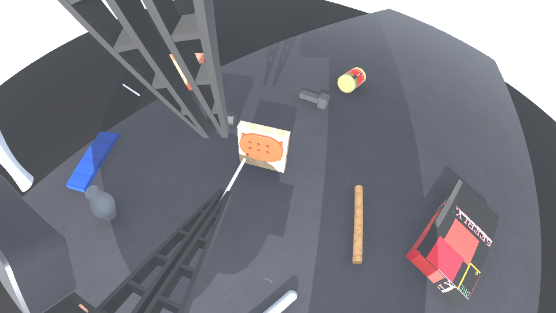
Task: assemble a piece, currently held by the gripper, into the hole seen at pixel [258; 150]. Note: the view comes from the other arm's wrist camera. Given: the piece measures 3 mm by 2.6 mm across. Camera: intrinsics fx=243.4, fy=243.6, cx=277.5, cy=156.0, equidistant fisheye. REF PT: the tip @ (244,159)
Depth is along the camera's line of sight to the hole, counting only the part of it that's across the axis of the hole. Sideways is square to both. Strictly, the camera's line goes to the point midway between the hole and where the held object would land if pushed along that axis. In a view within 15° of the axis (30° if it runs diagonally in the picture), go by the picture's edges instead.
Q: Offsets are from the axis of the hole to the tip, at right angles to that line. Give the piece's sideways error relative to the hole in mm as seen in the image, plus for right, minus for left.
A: -8 mm

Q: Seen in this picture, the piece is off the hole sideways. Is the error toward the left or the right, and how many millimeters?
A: Toward the left, 8 mm

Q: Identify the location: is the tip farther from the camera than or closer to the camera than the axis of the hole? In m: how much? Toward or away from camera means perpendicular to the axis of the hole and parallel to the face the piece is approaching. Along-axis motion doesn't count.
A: 0.006 m farther

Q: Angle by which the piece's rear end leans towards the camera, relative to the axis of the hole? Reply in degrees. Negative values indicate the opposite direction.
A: 3

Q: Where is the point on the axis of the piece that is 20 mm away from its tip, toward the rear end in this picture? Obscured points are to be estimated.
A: (235,175)

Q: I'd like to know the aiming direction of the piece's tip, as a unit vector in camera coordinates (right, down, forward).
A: [0.28, -0.66, 0.70]

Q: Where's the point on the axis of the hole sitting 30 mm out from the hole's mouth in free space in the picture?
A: (247,175)

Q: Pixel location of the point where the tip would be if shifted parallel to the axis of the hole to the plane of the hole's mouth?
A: (248,150)

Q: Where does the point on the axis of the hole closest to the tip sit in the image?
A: (254,159)

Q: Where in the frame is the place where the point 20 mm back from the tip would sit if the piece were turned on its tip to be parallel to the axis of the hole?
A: (236,176)
